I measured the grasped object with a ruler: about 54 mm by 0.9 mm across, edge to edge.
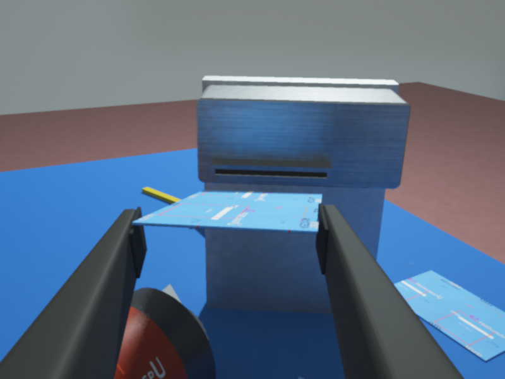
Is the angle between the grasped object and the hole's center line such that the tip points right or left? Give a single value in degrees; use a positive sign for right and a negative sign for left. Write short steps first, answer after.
Tip at [262, 192]
50 mm back along its center line: [243, 209]
If it were straight, that would be at [258, 245]
The difference has a component of 16.6 px left
At about 2.78 px/mm, that's 16.6 / 2.78 = 6.0 mm
Its tail end leans asin(6.0 / 50) = 7° that way, so its tip points right
=> +7
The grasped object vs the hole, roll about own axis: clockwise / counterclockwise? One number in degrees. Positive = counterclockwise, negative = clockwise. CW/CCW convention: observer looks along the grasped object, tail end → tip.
+2
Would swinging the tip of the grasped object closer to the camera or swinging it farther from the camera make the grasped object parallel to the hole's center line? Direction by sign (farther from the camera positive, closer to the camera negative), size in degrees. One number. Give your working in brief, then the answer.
Tip at [262, 192]
50 mm back along its center line: [243, 209]
If it were straight, that would be at [258, 245]
The difference has a component of 32.4 px closer to the camera
At about 2.51 px/mm, that's 32.4 / 2.51 = 12.9 mm
Its tail end leans asin(12.9 / 50) = 15° that way, so its tip points farther from the camera
=> -15
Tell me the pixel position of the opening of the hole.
[270, 173]
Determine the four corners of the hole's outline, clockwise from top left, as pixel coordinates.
[215, 169], [327, 172], [326, 177], [215, 174]
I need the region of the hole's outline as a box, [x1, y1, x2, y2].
[215, 169, 327, 177]
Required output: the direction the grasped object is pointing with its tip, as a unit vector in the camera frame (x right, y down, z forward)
[0.17, -0.11, 0.98]
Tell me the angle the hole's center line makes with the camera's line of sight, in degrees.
20
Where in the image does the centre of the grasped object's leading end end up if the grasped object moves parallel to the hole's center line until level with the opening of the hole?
[263, 175]
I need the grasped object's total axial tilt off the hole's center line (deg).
17
